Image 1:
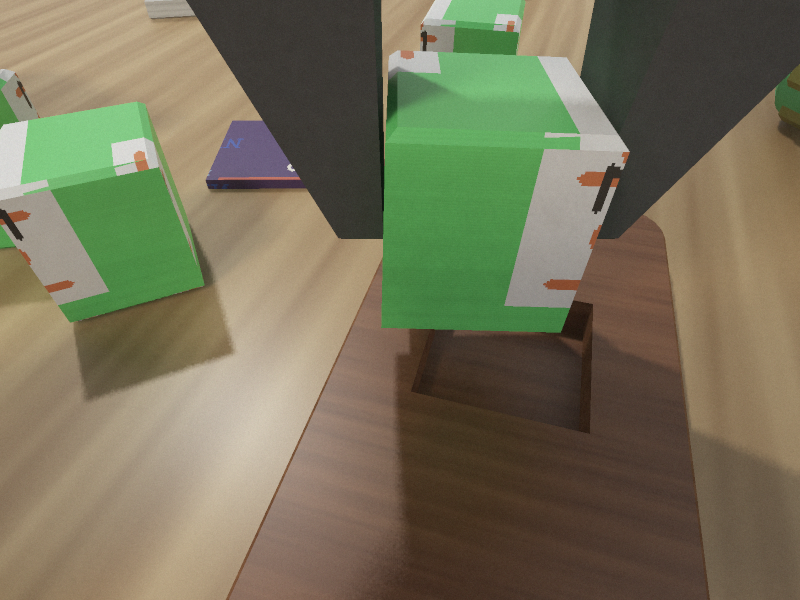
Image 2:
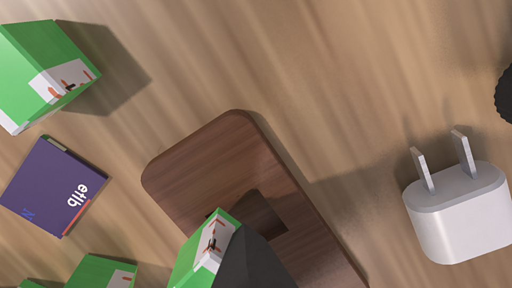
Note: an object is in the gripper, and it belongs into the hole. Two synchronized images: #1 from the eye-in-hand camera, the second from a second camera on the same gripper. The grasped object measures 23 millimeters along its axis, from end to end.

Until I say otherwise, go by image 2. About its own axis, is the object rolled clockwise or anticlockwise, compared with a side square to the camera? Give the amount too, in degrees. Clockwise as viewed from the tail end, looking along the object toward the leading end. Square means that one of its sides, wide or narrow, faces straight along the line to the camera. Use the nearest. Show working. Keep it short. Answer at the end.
Across its leading end, its midline runs from (201, 227) to (244, 258)
Square to the camera, that would run from (196, 239) to (251, 247)
So it's rolled about 32° clockwise
Answer: clockwise, 32°
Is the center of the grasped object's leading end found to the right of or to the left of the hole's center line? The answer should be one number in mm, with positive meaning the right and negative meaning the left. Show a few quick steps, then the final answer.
Leading end at (223, 243), hole at (247, 223)
Gap along the axis ≈ 7.9 mm
Pushed straight in, it lands at (225, 228)
Its miss has a component of 21.0 px to the left
Scale that way ≈ 2.97 px/mm
Offset = 21.0 / 2.97 = 7.1 mm
Answer: -7.1
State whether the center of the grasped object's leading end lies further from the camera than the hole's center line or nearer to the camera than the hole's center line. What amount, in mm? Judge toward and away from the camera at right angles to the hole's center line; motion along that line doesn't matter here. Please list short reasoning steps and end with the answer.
Image 2: leading end at (223, 243), hole at (247, 223)
Image 1: leading end at (462, 276), hole at (508, 344)
Let g be the gap along the axis, d the offset away from image 2's camera, and s the offset to the right in image 2
s ≈ -7.1 mm
In image 2 it looks 6.5 mm out along the axis: 0.58 g + 0.81 d + 0.04 s = 6.5
In image 1 it looks 6.6 mm out along the axis: 0.65 g - 0.62 d - 0.45 s = 6.6
Solving: g = 7.9 mm, d = 2.7 mm
Answer: further, 2.7 mm
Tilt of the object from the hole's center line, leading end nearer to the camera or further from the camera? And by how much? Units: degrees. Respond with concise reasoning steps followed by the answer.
Leading end at (223, 243)
10 mm back along its center line: (220, 264)
If it were straight, that would be at (220, 265)
The difference has a component of 1.5 px nearer to the camera
At about 2.71 px/mm, that's 1.5 / 2.71 = 0.6 mm
Its tail end leans asin(0.6 / 10) = 3° that way, so its leading end points further from the camera
Answer: further, 3°
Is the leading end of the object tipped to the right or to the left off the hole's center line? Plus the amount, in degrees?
right, 1°
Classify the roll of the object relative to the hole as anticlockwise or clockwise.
anticlockwise
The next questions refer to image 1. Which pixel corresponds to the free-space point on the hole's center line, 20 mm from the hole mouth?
(539, 217)
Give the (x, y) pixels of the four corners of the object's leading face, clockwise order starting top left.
(391, 231), (521, 236), (548, 331), (389, 327)
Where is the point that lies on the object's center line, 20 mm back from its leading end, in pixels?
(488, 118)
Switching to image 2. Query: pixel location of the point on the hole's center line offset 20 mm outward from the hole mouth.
(245, 265)
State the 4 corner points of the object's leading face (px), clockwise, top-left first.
(219, 209), (262, 241), (227, 275), (185, 245)
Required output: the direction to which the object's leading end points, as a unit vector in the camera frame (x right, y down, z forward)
[0.00, -0.33, 0.94]
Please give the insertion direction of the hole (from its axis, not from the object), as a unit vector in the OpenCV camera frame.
[0.00, -0.38, 0.92]
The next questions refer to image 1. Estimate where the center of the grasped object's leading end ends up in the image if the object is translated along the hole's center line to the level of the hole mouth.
(457, 319)
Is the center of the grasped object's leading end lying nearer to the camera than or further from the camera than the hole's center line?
further
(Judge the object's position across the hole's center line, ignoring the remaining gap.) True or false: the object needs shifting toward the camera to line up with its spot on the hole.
True
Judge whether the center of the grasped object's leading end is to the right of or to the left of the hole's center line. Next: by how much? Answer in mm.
left, 7.1 mm
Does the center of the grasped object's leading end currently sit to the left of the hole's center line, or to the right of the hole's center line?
left
